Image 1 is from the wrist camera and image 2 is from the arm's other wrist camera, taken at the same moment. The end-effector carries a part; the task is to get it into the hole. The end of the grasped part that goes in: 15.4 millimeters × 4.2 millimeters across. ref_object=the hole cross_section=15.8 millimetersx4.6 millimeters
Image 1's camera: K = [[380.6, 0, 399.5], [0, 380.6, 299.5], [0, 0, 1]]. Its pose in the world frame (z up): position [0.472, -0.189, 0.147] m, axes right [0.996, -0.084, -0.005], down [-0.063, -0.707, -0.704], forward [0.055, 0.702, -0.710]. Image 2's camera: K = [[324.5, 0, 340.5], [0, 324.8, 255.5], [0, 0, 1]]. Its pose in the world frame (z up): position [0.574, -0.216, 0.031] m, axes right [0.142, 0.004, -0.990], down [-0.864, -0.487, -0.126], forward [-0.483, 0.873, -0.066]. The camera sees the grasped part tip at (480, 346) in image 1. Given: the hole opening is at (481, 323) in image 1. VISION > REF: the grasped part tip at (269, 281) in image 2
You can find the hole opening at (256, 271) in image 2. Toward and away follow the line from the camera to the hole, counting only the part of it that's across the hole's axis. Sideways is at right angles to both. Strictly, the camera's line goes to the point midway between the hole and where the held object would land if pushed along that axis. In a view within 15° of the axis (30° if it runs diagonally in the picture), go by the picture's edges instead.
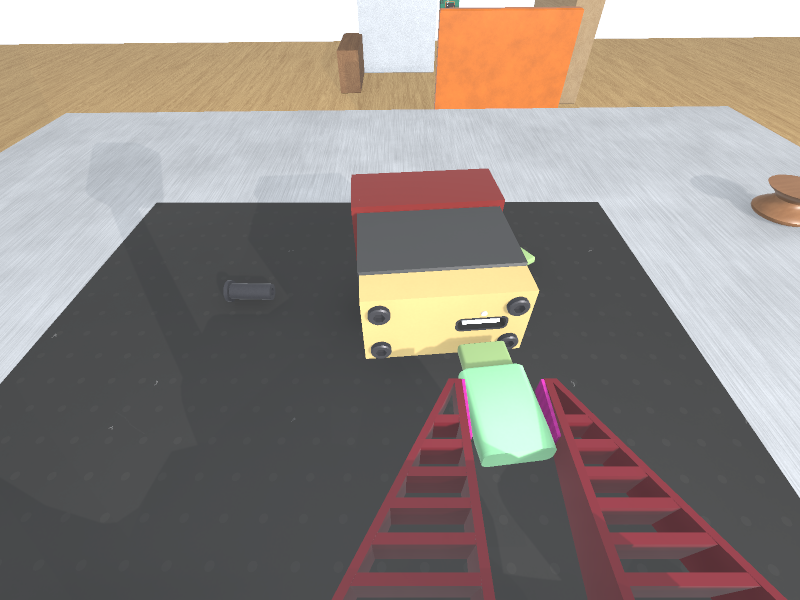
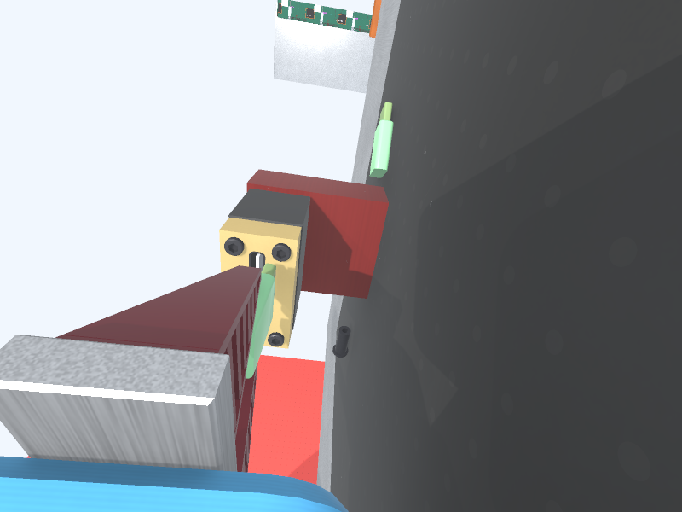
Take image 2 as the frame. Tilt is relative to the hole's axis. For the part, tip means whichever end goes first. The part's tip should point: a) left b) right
a
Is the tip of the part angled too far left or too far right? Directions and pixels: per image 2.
Too far right
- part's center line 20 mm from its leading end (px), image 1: (499, 399)
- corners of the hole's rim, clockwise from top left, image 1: (458, 320), (507, 317), (504, 326), (456, 330)
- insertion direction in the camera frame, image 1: [-0.08, -0.71, 0.70]
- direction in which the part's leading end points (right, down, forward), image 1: [-0.12, -0.69, 0.71]
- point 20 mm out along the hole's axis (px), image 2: (242, 303)
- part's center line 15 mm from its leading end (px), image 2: (259, 305)
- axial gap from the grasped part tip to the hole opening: 4.5 mm
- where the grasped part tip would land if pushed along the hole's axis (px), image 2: (272, 274)
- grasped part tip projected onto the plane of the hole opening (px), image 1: (477, 335)
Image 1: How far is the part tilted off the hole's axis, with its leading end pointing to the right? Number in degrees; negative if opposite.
-2
